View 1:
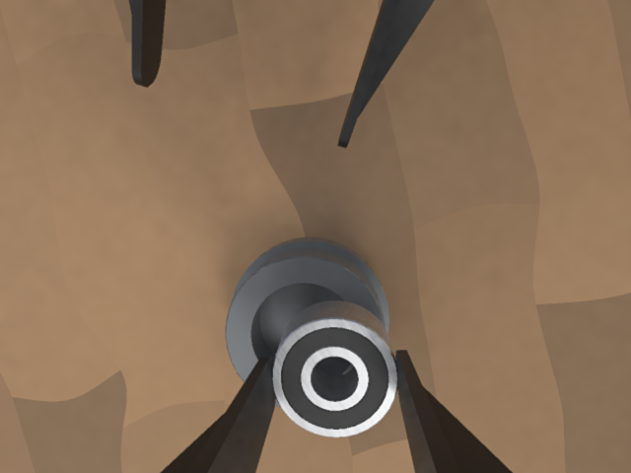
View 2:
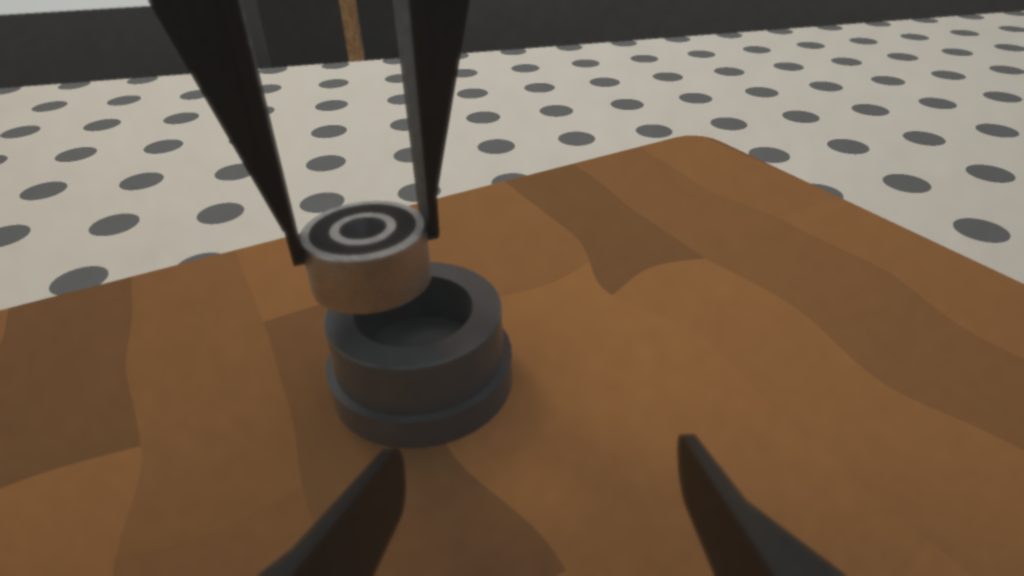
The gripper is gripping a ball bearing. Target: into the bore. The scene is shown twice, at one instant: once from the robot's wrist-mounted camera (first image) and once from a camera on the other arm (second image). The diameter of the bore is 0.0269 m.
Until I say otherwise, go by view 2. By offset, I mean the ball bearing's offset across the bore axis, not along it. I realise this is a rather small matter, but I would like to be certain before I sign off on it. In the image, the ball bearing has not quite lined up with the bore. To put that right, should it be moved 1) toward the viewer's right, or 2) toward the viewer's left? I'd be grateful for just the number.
1
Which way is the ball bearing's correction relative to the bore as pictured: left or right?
Right
